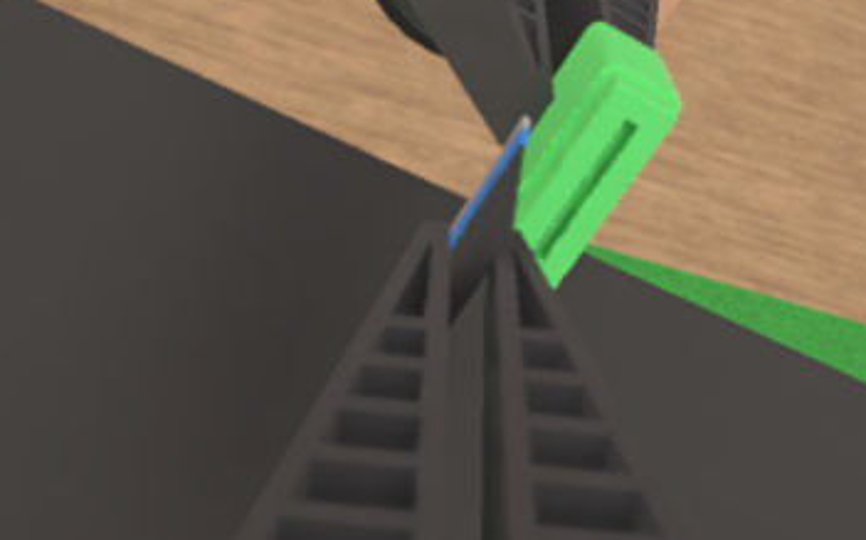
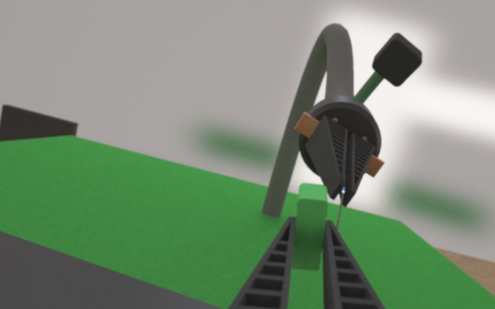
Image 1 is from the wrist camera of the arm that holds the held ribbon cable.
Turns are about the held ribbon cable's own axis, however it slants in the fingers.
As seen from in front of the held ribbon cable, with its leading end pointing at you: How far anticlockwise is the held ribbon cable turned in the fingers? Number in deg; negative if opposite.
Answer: +24

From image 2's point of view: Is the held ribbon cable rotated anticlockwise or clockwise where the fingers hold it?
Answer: Anticlockwise

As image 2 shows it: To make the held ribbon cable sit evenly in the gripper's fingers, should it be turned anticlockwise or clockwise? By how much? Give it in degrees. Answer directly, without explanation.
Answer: Clockwise, 24 deg

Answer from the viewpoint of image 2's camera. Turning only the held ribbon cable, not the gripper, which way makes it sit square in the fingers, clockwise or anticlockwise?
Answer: Clockwise
